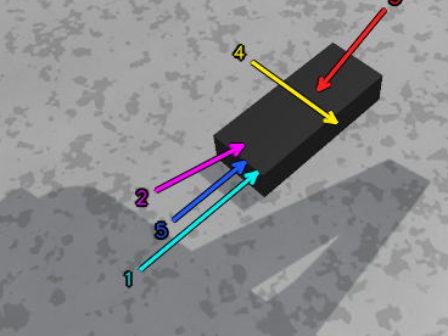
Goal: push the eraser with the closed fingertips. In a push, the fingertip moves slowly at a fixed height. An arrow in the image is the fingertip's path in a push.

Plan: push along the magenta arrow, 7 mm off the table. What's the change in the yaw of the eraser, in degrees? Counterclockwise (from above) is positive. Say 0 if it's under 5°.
0
